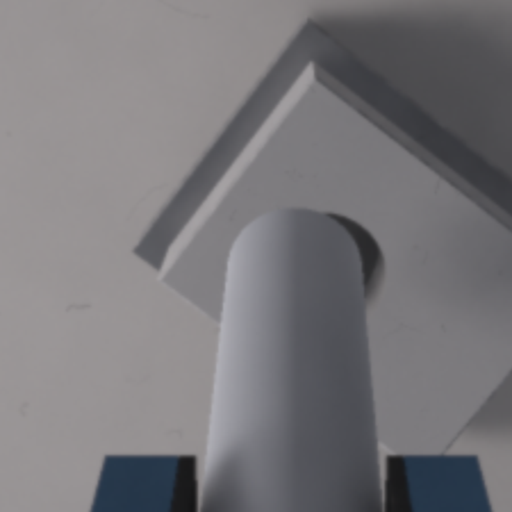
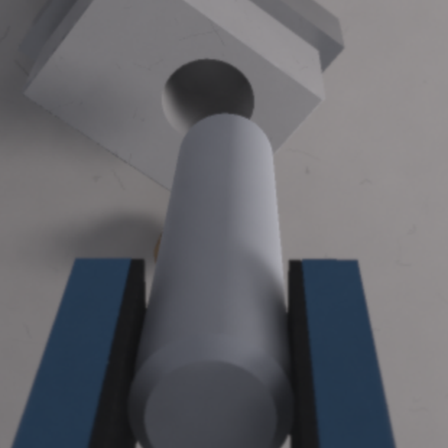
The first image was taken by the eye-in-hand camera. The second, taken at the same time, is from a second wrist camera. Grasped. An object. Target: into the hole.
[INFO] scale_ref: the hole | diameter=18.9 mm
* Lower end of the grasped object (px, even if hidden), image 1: x=294, y=265
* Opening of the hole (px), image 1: x=321, y=276
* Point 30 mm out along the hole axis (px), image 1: x=326, y=326
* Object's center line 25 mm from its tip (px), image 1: x=293, y=344
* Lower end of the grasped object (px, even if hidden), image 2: x=225, y=155
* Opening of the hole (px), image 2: x=208, y=101
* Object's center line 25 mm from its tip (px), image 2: x=223, y=201
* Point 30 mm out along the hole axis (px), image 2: x=201, y=175
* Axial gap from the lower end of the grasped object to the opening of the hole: 14.3 mm
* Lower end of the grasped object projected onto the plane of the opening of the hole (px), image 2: x=227, y=122
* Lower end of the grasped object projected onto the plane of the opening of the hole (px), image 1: x=294, y=244
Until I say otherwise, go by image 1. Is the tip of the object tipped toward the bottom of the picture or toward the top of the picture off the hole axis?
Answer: Up
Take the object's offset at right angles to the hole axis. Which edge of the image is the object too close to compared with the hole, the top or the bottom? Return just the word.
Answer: top
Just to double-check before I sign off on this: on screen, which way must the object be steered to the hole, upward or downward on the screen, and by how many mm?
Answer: Downward, 4.7 mm
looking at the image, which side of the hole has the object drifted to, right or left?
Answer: left
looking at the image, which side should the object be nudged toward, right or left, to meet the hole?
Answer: right
